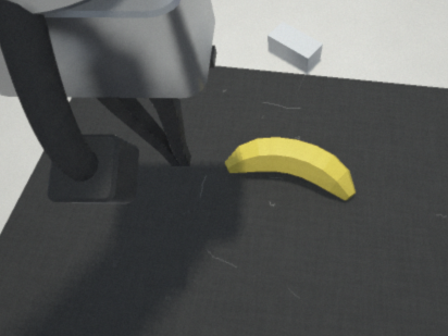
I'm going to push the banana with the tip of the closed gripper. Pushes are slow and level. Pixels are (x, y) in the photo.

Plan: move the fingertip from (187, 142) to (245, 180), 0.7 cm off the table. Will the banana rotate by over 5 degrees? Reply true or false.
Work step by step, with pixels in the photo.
In the photo, it goes mostly right.
The center of mass is at (292, 161).
The push's line passes below the center of mass.
Pushing right, below the center of mass, turns it counterclockwise.
Answer: true
